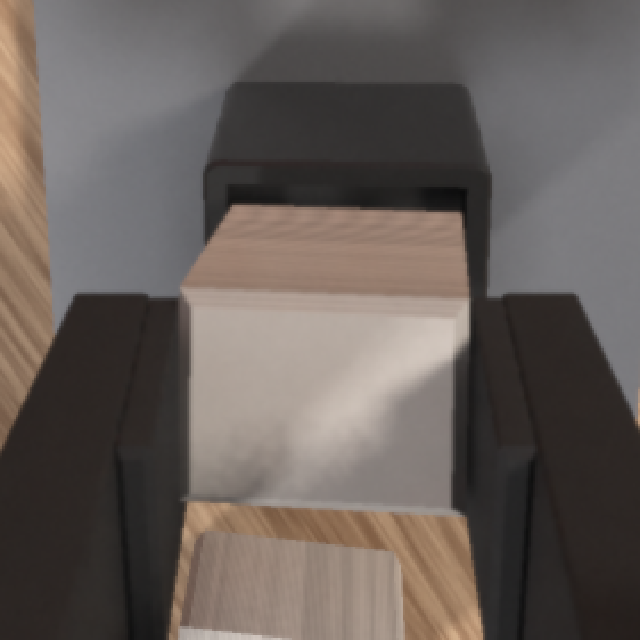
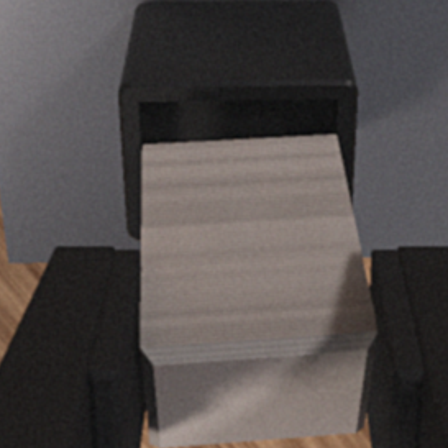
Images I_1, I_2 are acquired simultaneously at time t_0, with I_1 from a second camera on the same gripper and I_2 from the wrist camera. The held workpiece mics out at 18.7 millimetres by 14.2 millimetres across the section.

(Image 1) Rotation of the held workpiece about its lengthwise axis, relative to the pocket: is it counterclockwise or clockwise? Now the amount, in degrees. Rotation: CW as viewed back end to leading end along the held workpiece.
0°
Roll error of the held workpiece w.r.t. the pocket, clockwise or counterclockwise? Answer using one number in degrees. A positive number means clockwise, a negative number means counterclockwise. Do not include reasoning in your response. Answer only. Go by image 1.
0
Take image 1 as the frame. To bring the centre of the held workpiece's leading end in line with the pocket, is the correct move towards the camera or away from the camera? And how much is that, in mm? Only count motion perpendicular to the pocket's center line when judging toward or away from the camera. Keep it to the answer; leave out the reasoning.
towards, 0.1 mm
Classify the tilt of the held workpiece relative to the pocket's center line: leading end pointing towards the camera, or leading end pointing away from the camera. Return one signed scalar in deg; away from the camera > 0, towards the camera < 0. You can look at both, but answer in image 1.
12
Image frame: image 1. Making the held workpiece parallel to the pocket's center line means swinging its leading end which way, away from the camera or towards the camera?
towards
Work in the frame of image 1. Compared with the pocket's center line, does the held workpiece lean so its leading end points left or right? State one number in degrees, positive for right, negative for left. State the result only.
4
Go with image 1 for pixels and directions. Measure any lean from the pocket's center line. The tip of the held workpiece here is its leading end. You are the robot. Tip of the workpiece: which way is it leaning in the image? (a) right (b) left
a
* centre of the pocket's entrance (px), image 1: (346,270)
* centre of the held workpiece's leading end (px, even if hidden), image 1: (346,290)
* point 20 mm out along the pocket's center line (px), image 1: (344,415)
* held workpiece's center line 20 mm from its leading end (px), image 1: (325,385)
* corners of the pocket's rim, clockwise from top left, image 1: (226,184), (467,187), (462,353), (230,349)
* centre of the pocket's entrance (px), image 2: (239,165)
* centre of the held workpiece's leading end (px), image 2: (239,182)
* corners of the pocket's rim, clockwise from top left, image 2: (138,101), (338,99), (333,224), (145,227)
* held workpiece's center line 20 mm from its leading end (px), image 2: (256,361)
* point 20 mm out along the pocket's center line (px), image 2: (240,301)
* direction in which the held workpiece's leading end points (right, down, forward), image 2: [-0.09, -0.59, 0.81]
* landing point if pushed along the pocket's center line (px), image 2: (239,164)
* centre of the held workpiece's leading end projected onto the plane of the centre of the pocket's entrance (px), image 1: (346,271)
